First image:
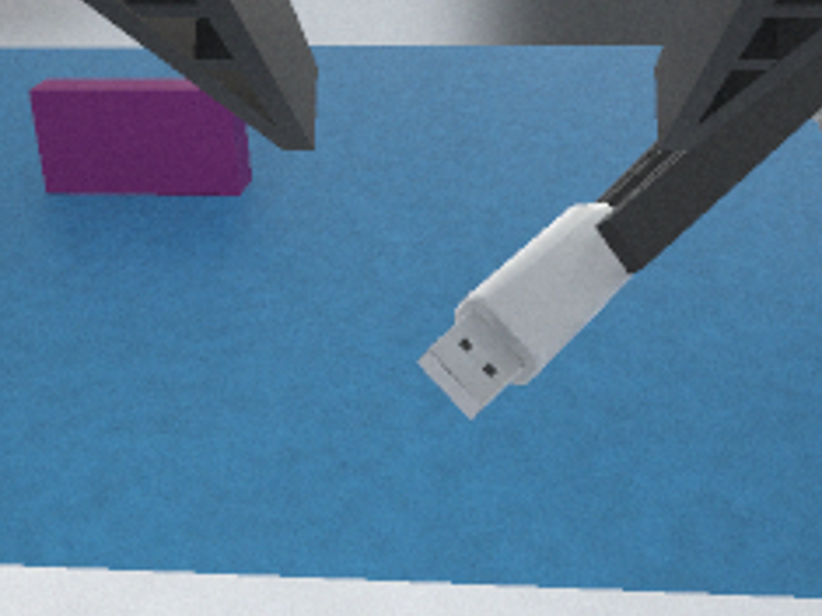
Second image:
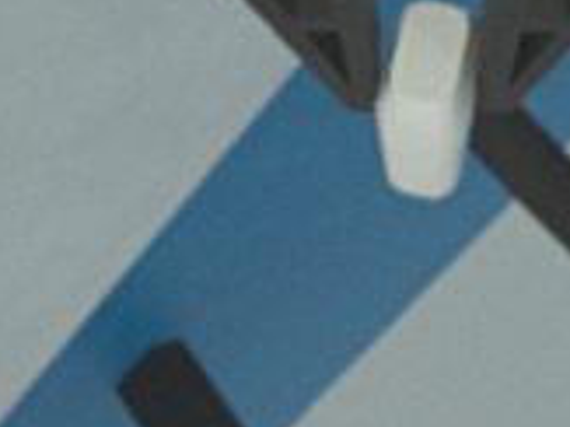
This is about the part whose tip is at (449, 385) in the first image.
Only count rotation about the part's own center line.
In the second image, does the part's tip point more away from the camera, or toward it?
away
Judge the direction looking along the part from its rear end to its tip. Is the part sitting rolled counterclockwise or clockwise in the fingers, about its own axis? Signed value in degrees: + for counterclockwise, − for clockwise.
-12
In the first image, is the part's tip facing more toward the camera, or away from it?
toward
